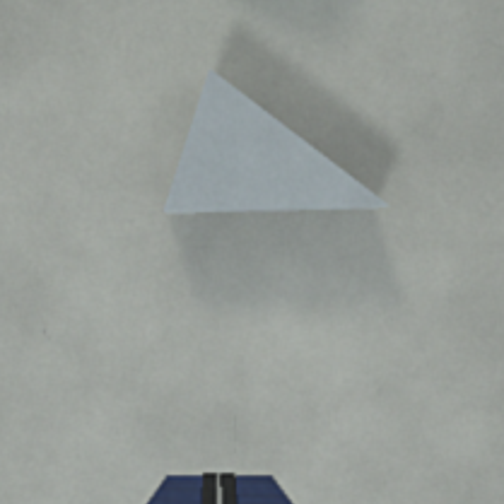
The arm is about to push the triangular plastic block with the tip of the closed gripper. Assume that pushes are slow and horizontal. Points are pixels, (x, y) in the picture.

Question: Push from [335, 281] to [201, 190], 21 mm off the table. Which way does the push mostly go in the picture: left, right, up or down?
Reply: left

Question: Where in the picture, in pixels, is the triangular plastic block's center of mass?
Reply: [252, 165]

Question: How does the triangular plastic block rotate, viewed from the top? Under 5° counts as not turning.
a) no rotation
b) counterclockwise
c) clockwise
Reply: c
